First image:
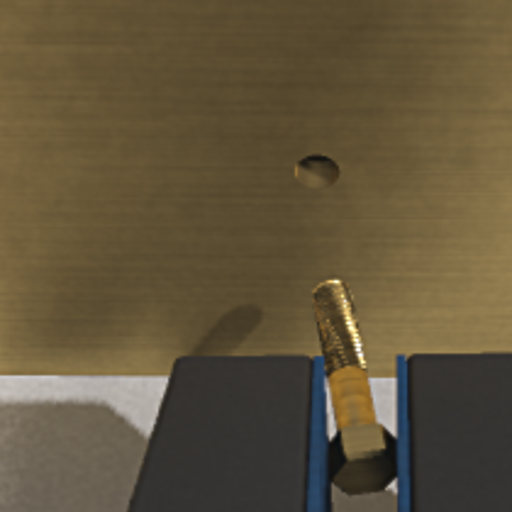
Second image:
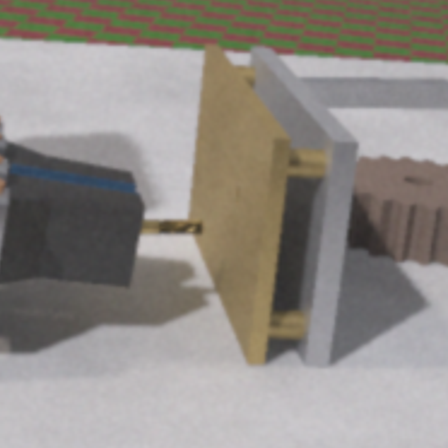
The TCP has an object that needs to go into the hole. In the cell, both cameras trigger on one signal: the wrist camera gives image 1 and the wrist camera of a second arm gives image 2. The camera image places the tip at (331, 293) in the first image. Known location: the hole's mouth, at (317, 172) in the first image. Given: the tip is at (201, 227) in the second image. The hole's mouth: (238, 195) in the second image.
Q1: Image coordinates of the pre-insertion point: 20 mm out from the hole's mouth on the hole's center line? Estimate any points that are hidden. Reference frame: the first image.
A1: (310, 379)

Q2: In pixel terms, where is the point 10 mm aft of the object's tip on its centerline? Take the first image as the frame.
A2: (351, 395)

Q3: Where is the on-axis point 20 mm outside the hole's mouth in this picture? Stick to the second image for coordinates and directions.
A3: (130, 190)

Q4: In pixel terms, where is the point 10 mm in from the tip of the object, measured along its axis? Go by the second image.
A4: (149, 227)

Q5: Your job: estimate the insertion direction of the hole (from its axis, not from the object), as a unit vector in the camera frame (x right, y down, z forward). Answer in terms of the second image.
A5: [0.98, 0.04, 0.19]

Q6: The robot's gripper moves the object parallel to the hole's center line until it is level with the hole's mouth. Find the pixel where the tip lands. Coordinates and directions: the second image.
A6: (235, 228)

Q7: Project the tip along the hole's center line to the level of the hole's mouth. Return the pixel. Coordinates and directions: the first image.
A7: (332, 232)

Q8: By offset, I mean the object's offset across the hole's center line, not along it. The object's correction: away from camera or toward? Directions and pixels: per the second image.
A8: Toward the camera.

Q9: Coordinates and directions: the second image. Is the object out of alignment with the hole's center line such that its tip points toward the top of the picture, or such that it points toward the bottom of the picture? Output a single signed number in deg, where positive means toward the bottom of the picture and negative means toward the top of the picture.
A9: -2

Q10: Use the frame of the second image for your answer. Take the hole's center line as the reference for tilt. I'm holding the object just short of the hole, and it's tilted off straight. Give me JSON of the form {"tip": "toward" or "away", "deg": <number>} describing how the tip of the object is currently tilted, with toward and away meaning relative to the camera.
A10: {"tip": "away", "deg": 9}

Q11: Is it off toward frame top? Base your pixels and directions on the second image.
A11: No

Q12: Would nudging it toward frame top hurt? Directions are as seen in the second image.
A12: No

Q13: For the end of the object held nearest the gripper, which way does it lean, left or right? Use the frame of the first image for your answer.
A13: right

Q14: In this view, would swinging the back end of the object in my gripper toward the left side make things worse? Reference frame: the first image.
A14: No
